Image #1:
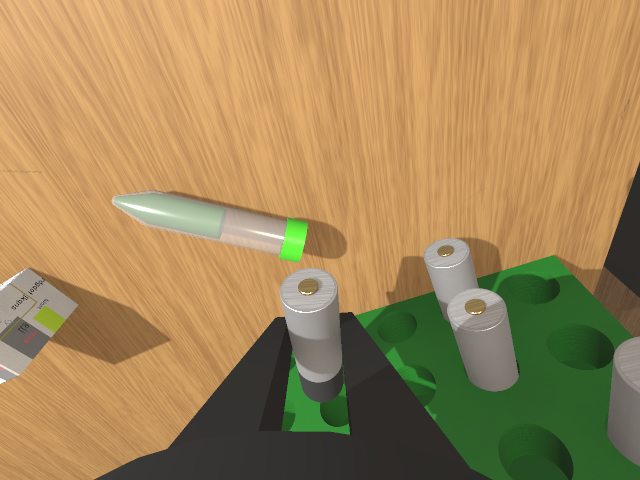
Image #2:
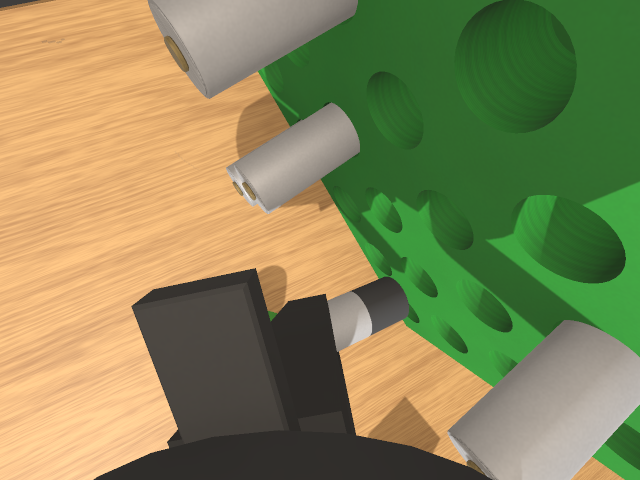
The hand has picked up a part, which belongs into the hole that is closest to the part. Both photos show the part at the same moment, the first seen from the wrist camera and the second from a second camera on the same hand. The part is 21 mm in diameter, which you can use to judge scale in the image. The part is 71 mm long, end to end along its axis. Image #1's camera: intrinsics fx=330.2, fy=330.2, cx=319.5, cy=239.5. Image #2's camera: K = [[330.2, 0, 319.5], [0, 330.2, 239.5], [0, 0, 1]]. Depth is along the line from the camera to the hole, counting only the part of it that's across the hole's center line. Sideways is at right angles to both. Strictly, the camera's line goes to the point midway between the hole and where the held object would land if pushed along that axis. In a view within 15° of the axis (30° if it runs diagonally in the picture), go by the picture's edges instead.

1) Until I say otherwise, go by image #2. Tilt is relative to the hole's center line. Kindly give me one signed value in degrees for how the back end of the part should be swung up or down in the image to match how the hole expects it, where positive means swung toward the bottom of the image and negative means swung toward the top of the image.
+12°
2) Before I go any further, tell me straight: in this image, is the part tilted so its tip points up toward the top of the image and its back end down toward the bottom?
No
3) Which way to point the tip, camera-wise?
Toward the camera.
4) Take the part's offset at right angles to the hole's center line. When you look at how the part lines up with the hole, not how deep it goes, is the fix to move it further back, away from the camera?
No
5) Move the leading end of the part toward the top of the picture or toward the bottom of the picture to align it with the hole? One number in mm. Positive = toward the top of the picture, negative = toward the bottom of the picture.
0.1
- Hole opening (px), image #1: (340, 403)
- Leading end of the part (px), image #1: (322, 381)
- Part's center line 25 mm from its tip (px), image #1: (318, 354)
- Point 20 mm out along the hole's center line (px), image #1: (324, 381)
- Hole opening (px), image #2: (418, 277)
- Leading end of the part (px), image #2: (394, 297)
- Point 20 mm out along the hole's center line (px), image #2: (384, 304)
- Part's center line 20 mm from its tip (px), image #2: (358, 313)
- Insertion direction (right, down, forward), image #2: [0.80, -0.58, 0.19]
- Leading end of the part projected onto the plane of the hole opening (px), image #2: (414, 280)
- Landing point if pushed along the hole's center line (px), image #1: (332, 394)
